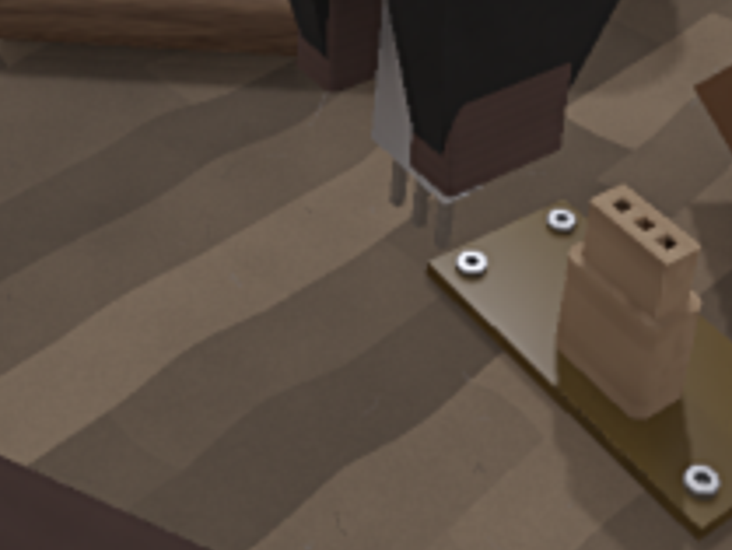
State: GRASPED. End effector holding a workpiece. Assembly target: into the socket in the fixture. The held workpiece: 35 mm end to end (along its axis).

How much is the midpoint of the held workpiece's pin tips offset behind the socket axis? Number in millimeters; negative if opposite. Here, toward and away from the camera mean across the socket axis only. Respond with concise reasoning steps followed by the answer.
Tip at (418, 223), socket at (644, 222)
Gap along the axis ≈ 16.6 mm
Pushed straight in, it lands at (408, 316)
Its miss has a component of 129.5 px toward the viewer
Scale that way ≈ 4.6 px/mm
Offset = 129.5 / 4.6 = 28.2 mm
So: -28.2

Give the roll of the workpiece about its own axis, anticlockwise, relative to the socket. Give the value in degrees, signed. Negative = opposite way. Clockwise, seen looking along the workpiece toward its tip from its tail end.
0

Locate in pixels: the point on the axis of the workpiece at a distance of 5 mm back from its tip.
(422, 194)

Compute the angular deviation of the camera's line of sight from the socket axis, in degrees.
51°

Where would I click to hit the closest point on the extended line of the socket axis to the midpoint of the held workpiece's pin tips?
(661, 136)

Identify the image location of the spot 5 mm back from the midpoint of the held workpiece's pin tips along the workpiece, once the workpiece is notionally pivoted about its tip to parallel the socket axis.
(422, 194)
